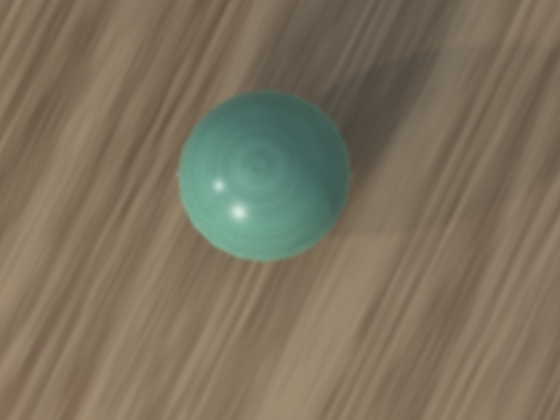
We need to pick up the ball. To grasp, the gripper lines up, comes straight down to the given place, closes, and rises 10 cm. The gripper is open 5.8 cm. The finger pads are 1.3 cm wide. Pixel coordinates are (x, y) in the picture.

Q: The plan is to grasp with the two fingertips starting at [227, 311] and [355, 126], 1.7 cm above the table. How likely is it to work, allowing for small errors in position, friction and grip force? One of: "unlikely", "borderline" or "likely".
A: borderline
